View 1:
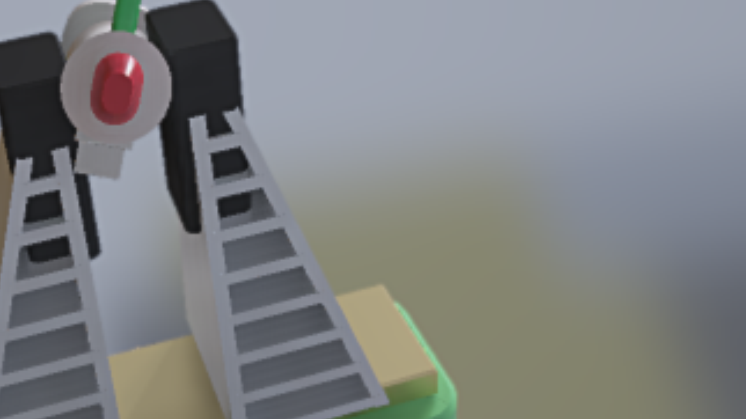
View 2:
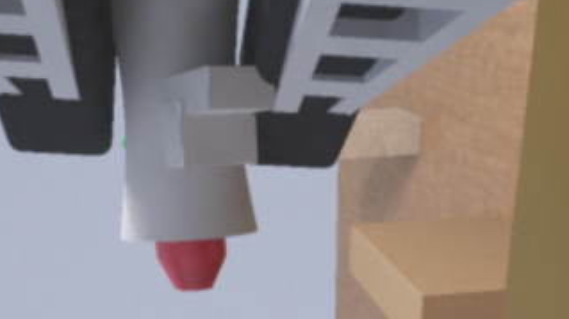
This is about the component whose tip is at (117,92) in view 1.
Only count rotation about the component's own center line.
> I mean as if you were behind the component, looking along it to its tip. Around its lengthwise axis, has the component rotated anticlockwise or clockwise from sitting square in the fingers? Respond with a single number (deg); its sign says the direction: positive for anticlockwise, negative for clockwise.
22

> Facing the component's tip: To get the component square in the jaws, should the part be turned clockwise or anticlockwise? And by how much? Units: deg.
Anticlockwise, 22°

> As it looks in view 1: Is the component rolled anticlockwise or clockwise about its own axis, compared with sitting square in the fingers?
Clockwise

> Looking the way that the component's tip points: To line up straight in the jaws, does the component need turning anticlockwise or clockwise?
Clockwise
